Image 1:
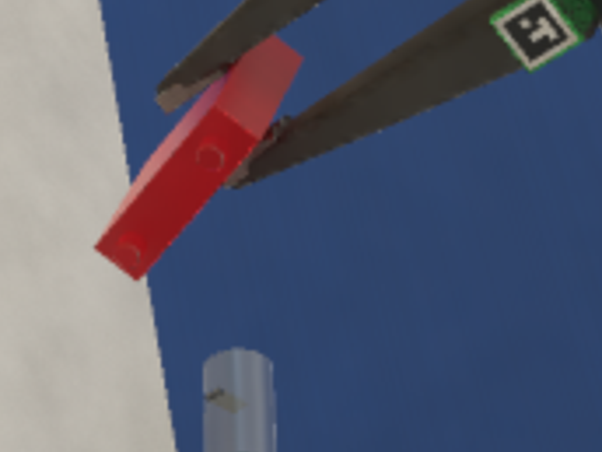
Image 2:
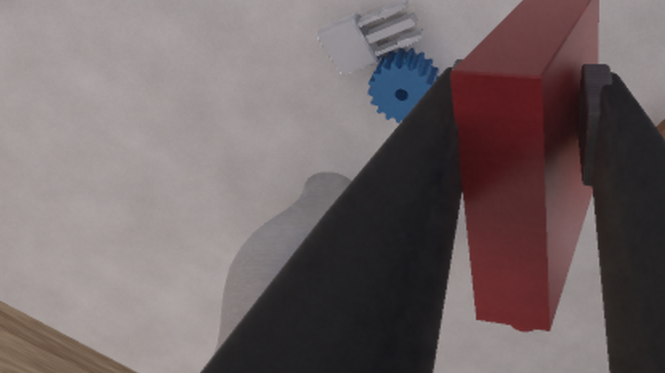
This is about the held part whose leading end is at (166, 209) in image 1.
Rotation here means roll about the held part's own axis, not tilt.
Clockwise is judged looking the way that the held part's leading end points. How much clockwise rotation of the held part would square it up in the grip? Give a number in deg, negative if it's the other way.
-14
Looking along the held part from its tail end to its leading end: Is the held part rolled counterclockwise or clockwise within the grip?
clockwise
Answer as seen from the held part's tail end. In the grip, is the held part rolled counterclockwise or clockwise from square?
clockwise
